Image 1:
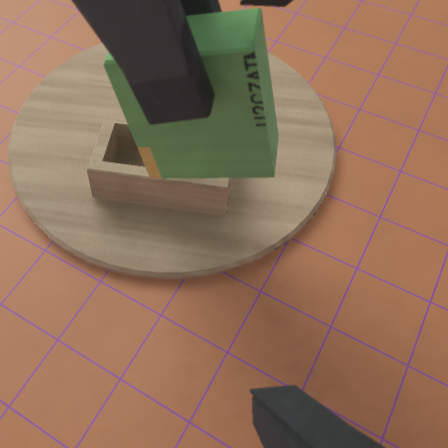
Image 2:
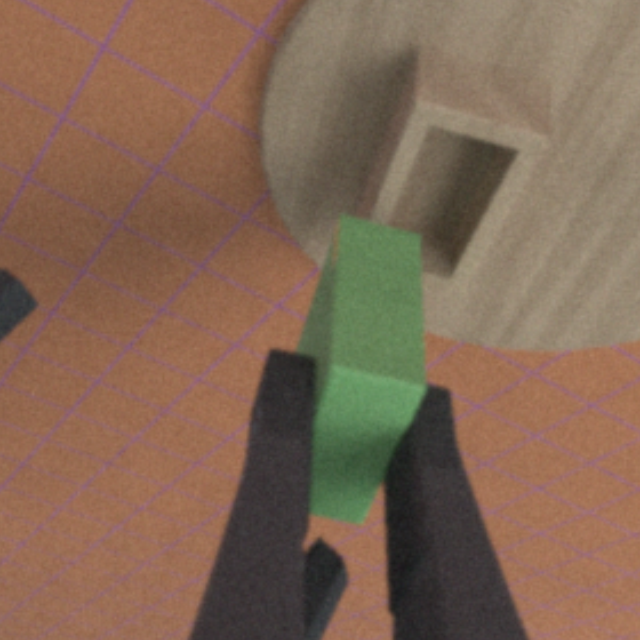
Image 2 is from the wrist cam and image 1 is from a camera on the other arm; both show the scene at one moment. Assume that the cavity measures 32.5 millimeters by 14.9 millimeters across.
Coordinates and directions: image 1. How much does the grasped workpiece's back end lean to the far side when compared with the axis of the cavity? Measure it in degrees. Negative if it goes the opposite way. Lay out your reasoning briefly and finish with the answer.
If it were straight, the grasped workpiece would be seen about 40° from end-on
It's seen about 44° from end-on
Its back end leans 44 - 40 = 4° to the far side, so its leading end points to the near side
So: 4

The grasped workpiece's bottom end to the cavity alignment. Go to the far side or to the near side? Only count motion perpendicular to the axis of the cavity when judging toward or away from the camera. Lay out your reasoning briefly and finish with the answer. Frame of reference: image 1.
Image 1: leading end at (214, 159), cavity at (163, 148)
Image 2: leading end at (353, 295), cavity at (440, 208)
Let g be the gap along the axis, d the offset away from image 1's camera, and s the offset to the right in image 1
s ≈ 13.6 mm
In image 1 it looks -3.1 mm out along the axis: 0.66 g + 0.75 d - 0.05 s = -3.1
In image 2 it looks -13.8 mm across the axis (right is positive): 0.99 d - 0.13 s = -13.8
Solving: g = 10.1 mm, d = -12.2 mm
So: far side

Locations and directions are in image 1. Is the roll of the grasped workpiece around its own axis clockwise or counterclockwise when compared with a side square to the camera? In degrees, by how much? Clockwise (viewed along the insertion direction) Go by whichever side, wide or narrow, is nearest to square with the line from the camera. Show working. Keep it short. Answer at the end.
Across its leading end, its midline runs from (158, 160) to (274, 157)
Square to the camera, that would run from (157, 174) to (272, 143)
So it's rolled about 19° clockwise
So: clockwise, 19°

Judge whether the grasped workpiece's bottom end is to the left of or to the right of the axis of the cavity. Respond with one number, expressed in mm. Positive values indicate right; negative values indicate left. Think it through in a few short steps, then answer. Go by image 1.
Leading end at (214, 159), cavity at (163, 148)
Gap along the axis ≈ 10.3 mm
Pushed straight in, it lands at (212, 183)
Its miss has a component of 49.1 px right
Scale that way ≈ 3.62 px/mm
Offset = 49.1 / 3.62 = 13.6 mm
So: 13.6
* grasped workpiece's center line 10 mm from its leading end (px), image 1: (206, 131)
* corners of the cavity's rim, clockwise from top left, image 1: (114, 123), (224, 136), (217, 176), (102, 161)
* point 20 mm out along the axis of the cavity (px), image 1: (161, 97)
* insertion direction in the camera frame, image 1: [0.05, 0.59, 0.80]
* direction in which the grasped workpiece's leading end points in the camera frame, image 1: [0.27, 0.62, 0.73]
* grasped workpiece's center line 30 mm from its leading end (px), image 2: (349, 416)
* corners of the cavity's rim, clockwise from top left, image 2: (429, 124), (519, 150), (450, 279), (372, 258)
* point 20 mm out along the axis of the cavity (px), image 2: (433, 299)
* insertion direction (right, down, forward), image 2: [0.11, -0.83, 0.55]
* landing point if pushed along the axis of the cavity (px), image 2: (359, 251)
